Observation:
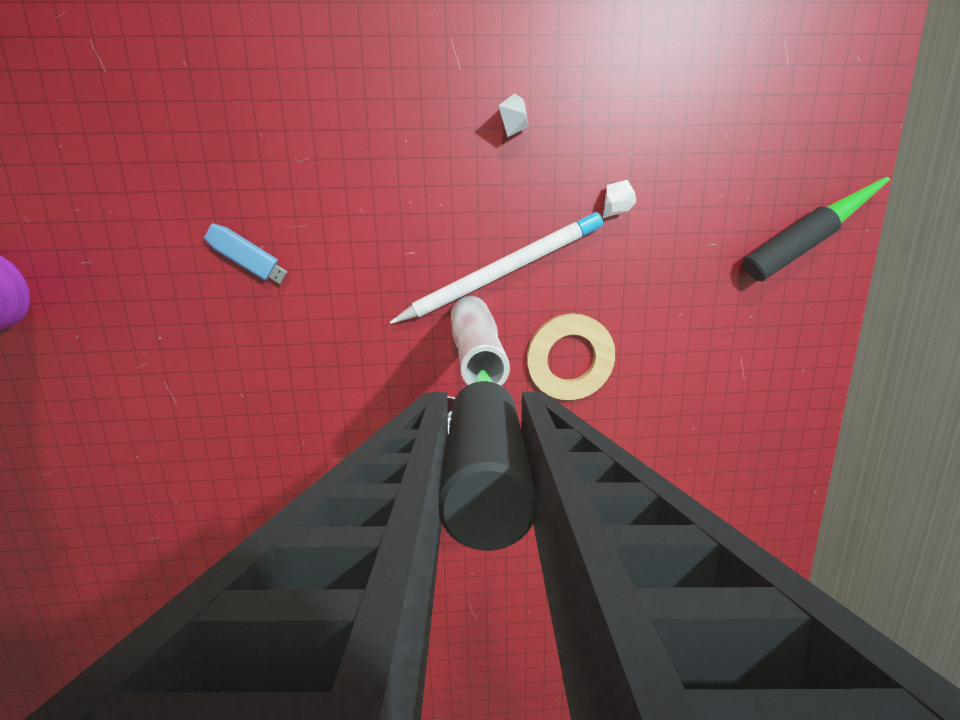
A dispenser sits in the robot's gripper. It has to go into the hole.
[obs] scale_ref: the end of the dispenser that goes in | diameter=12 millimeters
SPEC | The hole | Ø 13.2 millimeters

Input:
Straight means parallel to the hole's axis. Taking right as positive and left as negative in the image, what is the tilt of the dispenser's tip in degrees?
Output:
3.3°
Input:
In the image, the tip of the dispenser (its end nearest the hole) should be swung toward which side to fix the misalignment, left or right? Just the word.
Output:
left
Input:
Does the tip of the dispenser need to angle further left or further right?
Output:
Further left
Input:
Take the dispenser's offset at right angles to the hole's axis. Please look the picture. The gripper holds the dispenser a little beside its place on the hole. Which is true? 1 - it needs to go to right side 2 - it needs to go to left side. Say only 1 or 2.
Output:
1
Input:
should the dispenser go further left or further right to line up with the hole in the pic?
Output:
further right
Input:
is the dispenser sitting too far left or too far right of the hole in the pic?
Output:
too far left
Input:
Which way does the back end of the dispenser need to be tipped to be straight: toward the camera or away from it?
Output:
The back end needs to be tipped away from the camera.
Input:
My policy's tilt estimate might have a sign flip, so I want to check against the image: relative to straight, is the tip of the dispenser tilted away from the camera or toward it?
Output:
The tip is tilted away from the camera.
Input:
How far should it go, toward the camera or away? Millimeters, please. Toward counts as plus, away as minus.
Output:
-2.9 mm
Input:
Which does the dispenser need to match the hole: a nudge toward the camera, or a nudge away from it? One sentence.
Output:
It needs a nudge away from the camera.
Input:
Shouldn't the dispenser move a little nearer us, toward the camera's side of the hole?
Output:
No
